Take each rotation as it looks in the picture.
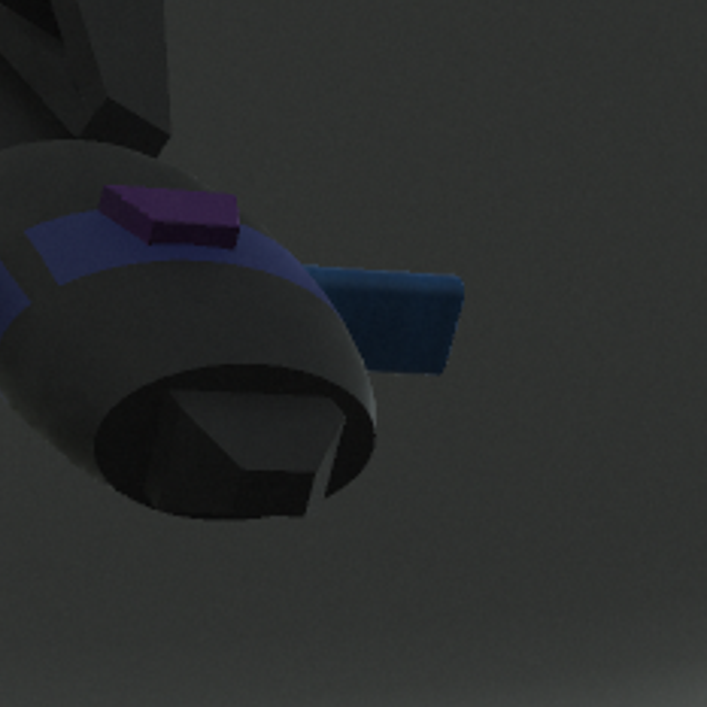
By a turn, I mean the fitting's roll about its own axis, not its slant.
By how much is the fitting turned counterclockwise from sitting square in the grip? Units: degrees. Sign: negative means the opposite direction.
25
